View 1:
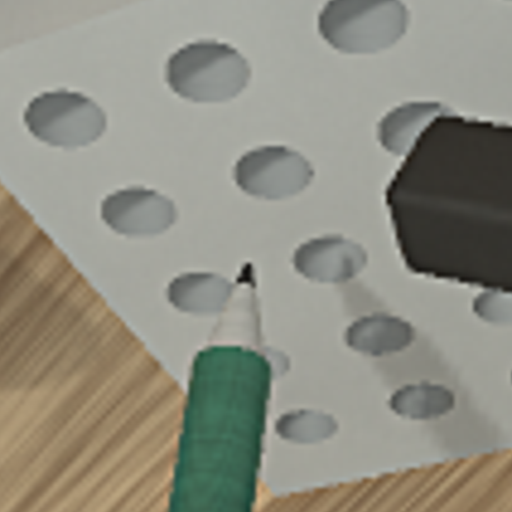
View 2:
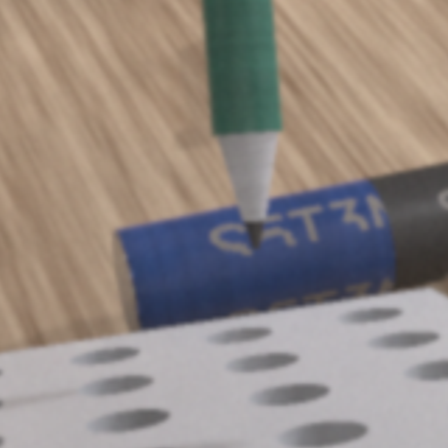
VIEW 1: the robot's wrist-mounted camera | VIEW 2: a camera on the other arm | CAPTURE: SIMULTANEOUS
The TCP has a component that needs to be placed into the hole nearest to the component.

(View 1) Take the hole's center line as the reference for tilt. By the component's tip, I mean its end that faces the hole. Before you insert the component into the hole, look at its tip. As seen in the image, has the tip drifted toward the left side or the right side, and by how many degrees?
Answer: The right side, 6 degrees
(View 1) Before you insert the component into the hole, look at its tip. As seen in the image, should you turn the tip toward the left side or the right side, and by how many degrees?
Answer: The left side, 6 degrees
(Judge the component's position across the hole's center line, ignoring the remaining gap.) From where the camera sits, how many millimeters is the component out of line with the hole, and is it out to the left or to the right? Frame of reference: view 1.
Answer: 3 mm, to the left
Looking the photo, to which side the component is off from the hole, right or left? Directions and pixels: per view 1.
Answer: Left
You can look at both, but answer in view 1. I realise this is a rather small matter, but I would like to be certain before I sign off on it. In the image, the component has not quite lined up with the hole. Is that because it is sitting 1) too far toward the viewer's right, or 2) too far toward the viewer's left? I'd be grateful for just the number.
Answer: 2
